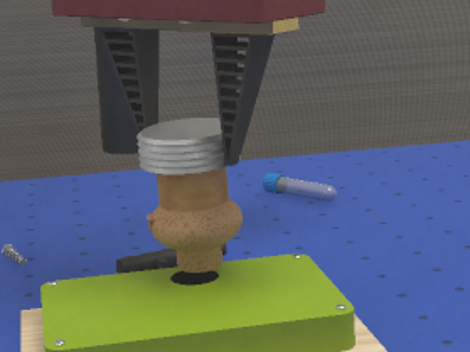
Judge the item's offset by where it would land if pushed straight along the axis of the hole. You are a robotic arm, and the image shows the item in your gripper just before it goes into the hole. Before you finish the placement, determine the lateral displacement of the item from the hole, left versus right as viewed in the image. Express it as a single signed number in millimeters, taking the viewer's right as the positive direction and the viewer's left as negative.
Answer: +2.7 mm
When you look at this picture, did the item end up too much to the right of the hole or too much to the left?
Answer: right
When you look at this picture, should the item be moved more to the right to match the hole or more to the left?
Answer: left
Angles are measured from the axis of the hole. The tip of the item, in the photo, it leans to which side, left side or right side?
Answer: right
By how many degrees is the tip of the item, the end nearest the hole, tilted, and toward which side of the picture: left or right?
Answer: 2.1° to the right
